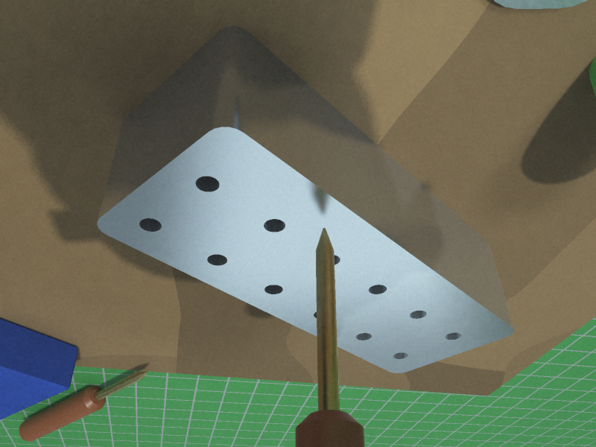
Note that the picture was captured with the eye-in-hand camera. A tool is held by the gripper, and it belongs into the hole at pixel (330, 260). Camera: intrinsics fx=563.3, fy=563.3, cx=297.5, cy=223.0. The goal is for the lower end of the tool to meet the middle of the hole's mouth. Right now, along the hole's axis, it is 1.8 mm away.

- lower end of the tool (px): (324, 228)
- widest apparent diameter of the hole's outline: 20 px
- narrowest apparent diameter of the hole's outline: 11 px
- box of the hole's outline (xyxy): [320, 254, 340, 265]
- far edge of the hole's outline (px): (330, 265)
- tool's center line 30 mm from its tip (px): (328, 383)
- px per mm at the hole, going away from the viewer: 2.7
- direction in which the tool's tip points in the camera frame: [0.01, -0.81, 0.58]
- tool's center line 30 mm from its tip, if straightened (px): (334, 380)
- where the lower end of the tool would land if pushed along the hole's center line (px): (323, 221)
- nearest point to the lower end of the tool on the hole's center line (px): (330, 267)
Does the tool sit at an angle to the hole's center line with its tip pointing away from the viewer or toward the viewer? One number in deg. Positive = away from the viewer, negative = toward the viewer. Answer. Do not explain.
-2
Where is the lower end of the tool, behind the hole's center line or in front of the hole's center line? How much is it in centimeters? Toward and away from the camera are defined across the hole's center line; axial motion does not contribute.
in front, 1.35 cm
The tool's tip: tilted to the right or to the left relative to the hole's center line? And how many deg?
right, 2°
